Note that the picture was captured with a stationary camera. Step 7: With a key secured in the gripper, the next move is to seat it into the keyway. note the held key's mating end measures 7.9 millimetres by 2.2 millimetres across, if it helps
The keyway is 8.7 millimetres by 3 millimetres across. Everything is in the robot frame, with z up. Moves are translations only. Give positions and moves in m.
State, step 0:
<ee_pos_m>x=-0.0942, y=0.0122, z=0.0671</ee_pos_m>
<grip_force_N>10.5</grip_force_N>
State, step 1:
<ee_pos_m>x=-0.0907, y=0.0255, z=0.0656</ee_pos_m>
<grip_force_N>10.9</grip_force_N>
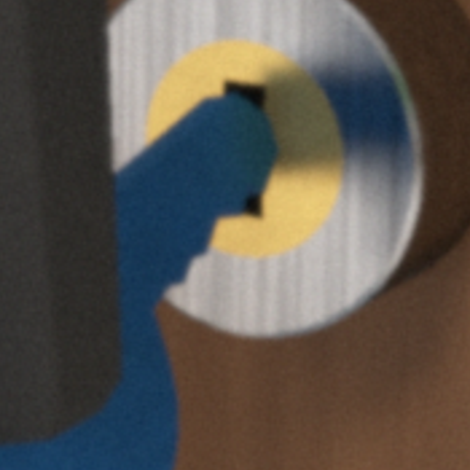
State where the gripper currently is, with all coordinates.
x=-0.0907, y=0.0255, z=0.0656

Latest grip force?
10.9 N
